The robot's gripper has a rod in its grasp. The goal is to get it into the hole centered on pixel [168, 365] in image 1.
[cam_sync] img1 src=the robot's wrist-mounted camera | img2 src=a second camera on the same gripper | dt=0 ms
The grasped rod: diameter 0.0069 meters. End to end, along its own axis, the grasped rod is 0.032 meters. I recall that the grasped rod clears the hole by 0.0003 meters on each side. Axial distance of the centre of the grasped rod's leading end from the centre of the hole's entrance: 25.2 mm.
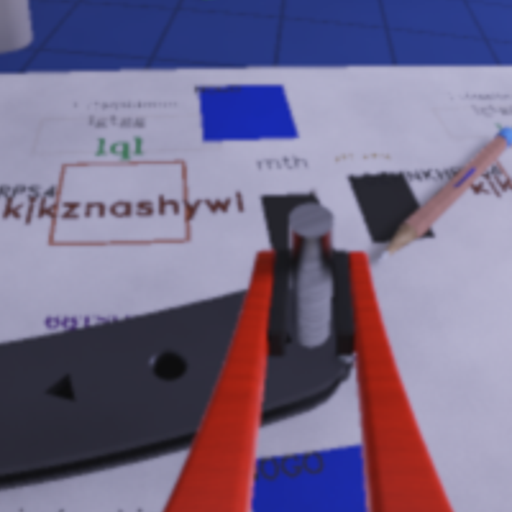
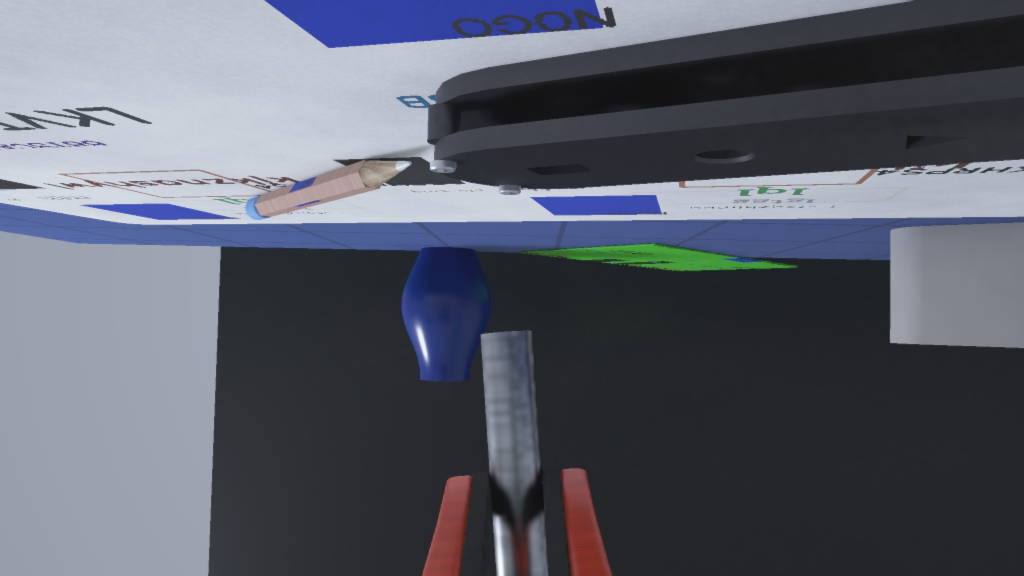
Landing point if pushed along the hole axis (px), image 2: (510,146)
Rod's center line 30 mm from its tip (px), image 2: (522,563)
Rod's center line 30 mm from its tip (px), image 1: (311,228)
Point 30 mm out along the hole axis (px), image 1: (158,282)
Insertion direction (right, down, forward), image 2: [0.02, -1.00, 0.04]

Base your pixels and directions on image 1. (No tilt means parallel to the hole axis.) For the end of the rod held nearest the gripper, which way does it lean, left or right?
left

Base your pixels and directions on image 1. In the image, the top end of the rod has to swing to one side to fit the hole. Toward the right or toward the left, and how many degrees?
Toward the right, 6°
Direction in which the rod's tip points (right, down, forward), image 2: [-0.07, -0.99, 0.11]

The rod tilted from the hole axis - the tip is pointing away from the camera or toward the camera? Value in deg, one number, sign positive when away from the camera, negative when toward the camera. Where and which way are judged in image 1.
3

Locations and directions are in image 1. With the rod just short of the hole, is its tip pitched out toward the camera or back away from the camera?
Back away from the camera

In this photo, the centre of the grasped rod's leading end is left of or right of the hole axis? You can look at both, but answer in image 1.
Right

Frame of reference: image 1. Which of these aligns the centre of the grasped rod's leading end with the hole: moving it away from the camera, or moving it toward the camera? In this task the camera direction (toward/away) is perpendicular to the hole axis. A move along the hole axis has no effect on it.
Away

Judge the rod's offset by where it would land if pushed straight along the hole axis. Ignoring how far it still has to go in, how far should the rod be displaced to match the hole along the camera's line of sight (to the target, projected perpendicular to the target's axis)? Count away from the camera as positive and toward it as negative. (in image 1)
+7.0 mm
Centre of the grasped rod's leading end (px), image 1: (310,331)
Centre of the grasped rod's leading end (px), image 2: (506,332)
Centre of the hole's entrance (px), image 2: (722,157)
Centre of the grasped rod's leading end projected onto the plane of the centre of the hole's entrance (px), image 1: (298,394)
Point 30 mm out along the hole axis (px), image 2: (720,371)
